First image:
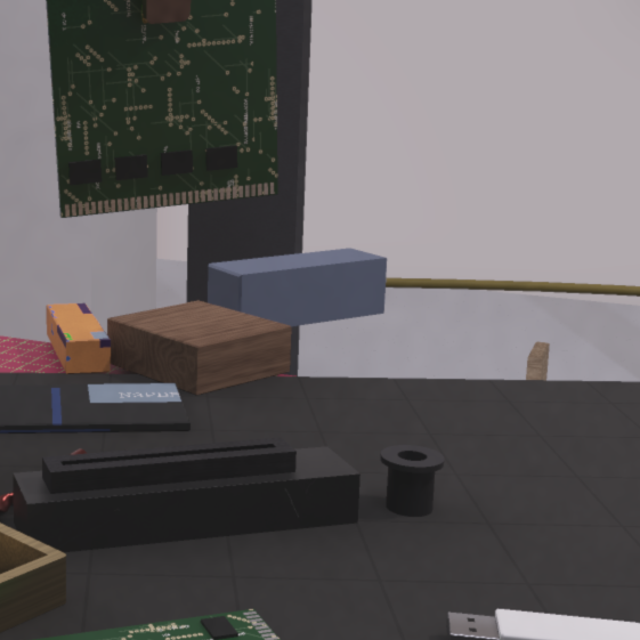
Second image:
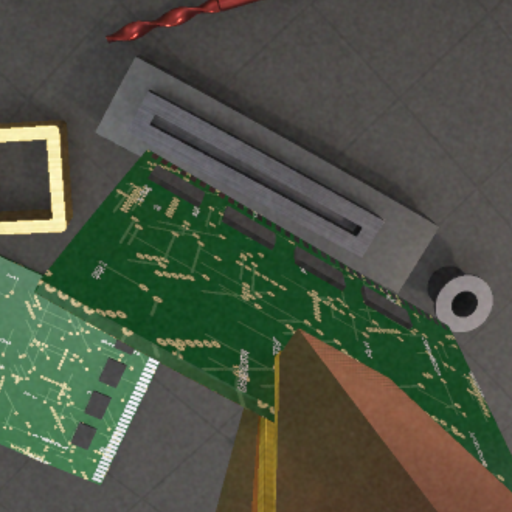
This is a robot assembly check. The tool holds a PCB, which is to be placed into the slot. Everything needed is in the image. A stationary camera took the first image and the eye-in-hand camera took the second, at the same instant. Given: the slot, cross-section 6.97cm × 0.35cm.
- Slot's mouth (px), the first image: (170, 454)
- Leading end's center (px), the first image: (170, 205)
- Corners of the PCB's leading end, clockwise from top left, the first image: (64, 216), (272, 193), (273, 195), (65, 217)
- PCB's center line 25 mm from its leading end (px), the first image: (167, 124)
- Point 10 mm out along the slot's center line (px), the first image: (170, 423)
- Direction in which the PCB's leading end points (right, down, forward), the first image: [0.06, 0.95, 0.31]
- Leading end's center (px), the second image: (302, 244)
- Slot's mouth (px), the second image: (258, 177)
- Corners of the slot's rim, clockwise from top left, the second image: (155, 114), (362, 227), (356, 237), (149, 124)
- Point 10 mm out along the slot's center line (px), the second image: (261, 184)
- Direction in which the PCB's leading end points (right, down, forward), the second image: [-0.03, -0.34, 0.94]
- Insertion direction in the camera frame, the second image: [-0.14, -0.31, 0.94]
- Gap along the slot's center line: 78.4 mm
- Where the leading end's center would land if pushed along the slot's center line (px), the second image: (265, 166)
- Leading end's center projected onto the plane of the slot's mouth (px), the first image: (167, 450)

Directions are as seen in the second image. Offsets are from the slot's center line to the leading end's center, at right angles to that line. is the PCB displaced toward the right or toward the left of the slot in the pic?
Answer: toward the right

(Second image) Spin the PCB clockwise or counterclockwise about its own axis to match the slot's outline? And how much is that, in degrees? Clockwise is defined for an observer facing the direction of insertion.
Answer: 1 degree counterclockwise

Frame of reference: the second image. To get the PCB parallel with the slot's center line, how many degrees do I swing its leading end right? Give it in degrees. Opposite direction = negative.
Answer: -6

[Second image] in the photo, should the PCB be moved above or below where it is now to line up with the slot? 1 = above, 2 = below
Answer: 2

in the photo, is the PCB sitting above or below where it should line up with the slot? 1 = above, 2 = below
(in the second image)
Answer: 1

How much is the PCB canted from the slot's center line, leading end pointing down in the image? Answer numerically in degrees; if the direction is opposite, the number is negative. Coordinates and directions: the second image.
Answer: -2

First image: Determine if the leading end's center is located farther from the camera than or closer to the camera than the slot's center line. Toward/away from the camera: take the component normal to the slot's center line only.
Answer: Farther
